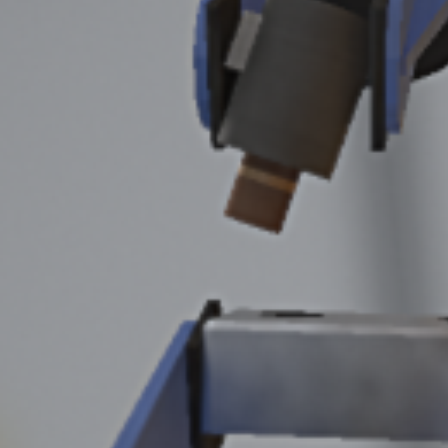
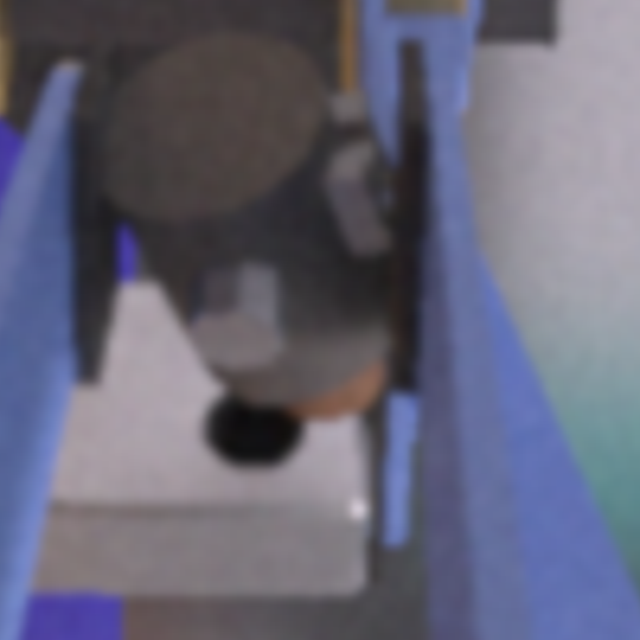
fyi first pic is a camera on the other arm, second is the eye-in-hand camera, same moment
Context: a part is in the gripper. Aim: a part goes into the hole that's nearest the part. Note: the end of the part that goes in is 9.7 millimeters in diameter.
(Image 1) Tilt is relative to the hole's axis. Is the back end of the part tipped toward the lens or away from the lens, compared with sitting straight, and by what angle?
Toward the lens, 3°

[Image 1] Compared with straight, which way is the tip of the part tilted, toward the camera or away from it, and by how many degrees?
Away from the camera, 3°

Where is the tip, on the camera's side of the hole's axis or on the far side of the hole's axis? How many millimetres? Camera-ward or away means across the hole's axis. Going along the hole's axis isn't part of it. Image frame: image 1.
5 mm to the far side

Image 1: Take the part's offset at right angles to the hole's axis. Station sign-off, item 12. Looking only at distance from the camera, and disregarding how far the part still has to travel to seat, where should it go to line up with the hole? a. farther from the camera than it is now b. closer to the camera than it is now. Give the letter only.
b
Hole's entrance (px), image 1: (291,314)
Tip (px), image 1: (251,224)
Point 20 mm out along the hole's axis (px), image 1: (295,186)
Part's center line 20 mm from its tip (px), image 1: (292,106)
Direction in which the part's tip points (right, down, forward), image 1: [-0.33, 0.94, 0.10]
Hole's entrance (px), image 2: (254,427)
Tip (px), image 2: (332,381)
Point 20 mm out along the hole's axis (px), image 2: (252,303)
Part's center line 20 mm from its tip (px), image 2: (266,247)
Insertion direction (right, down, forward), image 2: [-0.02, 0.69, 0.72]
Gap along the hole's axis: 14 mm
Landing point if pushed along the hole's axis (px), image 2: (329,464)
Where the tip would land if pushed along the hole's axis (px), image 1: (249,311)

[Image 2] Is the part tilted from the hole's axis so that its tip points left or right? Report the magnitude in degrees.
17 deg right
